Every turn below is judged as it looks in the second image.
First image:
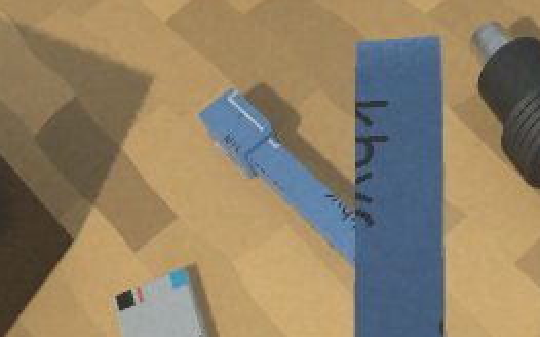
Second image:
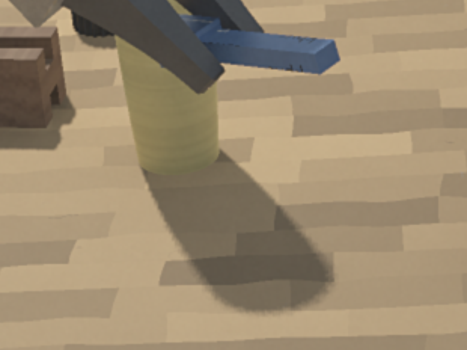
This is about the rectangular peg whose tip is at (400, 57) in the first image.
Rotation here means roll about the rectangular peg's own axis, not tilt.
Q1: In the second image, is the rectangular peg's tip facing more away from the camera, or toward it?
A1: toward
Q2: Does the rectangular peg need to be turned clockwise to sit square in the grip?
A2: no
